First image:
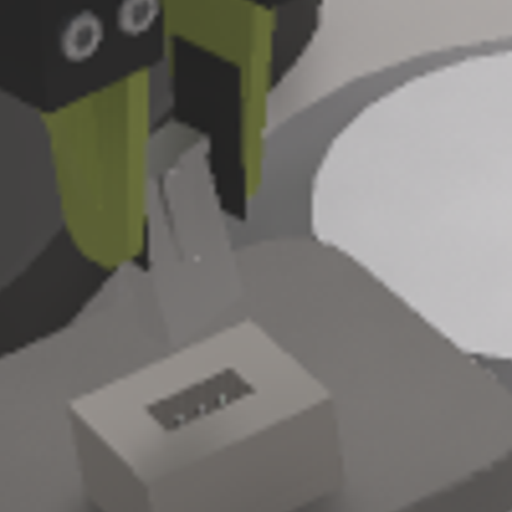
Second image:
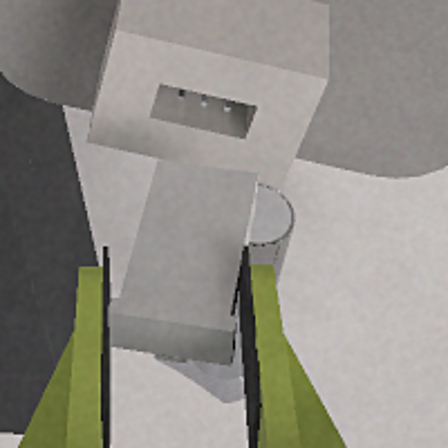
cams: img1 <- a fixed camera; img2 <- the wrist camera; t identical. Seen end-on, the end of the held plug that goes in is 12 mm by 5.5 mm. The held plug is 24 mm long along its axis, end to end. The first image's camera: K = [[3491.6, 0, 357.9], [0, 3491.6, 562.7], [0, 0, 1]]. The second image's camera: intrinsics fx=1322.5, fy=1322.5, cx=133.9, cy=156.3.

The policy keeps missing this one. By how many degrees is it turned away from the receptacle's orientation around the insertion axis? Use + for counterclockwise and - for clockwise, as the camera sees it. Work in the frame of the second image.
13°
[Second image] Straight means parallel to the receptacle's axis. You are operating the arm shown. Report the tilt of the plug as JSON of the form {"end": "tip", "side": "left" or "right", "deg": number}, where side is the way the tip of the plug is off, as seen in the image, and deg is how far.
{"end": "tip", "side": "right", "deg": 5}
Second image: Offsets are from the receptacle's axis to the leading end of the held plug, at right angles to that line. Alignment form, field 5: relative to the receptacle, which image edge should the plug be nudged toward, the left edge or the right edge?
Left edge
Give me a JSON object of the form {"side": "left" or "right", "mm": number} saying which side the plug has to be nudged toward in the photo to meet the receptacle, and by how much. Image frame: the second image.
{"side": "left", "mm": 1.5}
